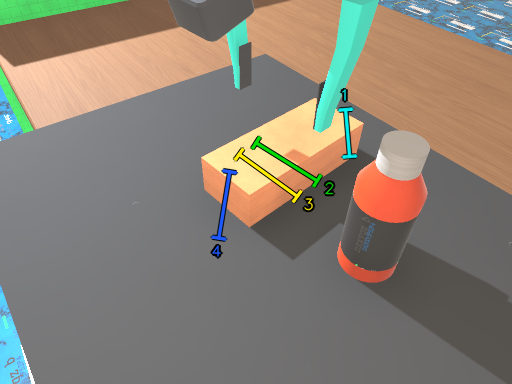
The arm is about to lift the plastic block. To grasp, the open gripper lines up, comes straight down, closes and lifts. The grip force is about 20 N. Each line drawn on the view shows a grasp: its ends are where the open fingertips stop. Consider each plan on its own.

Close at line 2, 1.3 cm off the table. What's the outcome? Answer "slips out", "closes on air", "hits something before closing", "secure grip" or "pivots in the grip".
secure grip

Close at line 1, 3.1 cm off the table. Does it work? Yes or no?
No

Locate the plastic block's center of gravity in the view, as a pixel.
(285, 155)

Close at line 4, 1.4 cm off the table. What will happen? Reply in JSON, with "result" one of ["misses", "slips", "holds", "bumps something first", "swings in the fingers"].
{"result": "bumps something first"}
